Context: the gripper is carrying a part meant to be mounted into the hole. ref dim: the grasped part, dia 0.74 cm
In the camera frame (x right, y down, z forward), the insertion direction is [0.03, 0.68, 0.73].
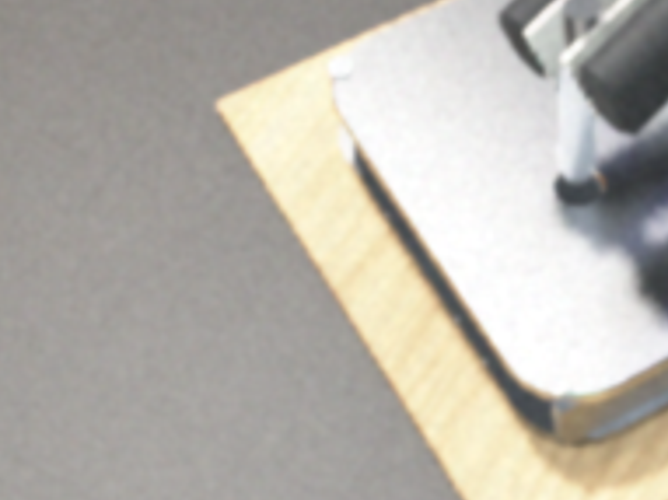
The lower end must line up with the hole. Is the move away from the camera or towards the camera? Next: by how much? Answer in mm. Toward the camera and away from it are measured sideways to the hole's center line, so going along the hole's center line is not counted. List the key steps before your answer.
Lower end at [576, 176], hole at [578, 186]
Gap along the axis ≈ 2.8 mm
Pushed straight in, it lands at [577, 185]
Its miss has a component of 1.5 px away from the camera
Scale that way ≈ 4.09 px/mm
Offset = 1.5 / 4.09 = 0.4 mm
Answer: towards, 0.4 mm

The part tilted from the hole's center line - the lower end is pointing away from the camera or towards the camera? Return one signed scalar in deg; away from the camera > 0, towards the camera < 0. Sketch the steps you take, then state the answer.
If it were straight, the part would be seen about 37° from end-on
It's seen about 41° from end-on
Its upper end leans 41 - 37 = 4° away from the camera, so its lower end points towards the camera
Answer: -4

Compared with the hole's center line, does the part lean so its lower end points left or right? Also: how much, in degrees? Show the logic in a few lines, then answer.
Lower end at [576, 176]
30 mm back along its center line: [579, 69]
If it were straight, that would be at [571, 77]
The difference has a component of 9.1 px right
At about 5.4 px/mm, that's 9.1 / 5.4 = 1.7 mm
Its upper end leans asin(1.7 / 30) = 3° that way, so its lower end points left
Answer: left, 3°
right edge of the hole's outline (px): [602, 185]
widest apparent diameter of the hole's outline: 47 px
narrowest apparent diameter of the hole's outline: 38 px
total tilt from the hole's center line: 5°
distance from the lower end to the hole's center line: 0.4 mm
